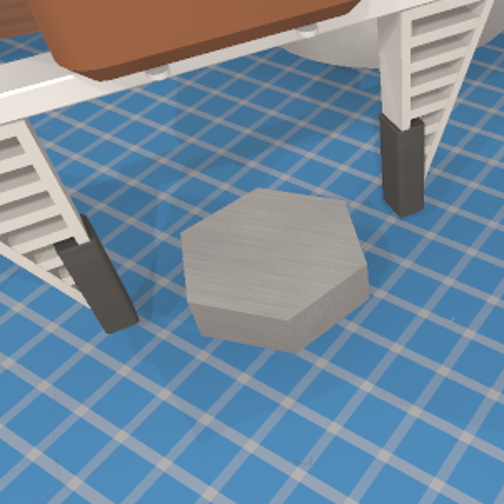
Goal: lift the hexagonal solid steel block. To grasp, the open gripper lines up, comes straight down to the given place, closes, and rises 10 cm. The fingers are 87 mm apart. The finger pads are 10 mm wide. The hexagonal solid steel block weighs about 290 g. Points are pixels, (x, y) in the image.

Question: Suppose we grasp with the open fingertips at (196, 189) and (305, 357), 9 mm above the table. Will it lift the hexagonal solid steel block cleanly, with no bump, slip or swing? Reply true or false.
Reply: true
